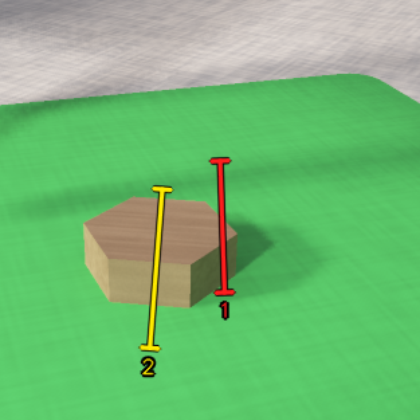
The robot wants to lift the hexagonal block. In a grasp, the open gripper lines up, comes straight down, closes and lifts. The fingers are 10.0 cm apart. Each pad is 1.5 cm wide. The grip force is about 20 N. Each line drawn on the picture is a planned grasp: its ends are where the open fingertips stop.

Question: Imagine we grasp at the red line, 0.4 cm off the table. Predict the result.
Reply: A finger catches its edge, and pushes it aside.
